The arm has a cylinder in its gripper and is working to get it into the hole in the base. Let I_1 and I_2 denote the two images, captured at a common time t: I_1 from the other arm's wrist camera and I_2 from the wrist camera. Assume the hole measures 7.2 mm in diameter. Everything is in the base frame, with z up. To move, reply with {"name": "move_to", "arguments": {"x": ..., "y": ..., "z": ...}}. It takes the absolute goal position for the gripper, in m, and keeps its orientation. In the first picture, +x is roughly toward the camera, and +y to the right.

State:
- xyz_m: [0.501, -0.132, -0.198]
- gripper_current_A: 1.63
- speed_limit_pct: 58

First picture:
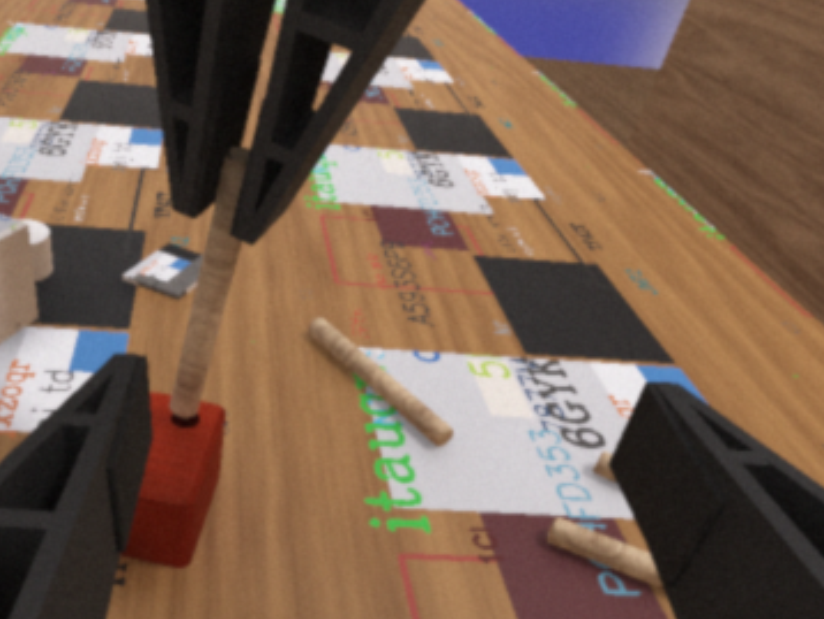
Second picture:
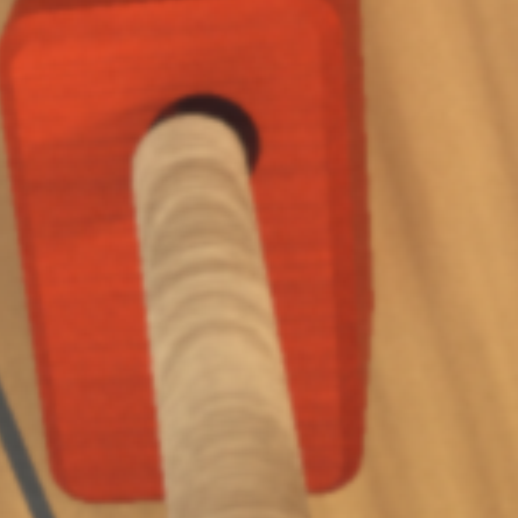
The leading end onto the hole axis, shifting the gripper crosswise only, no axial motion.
{"name": "move_to", "arguments": {"x": 0.501, "y": -0.131, "z": -0.198}}
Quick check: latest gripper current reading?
1.63 A
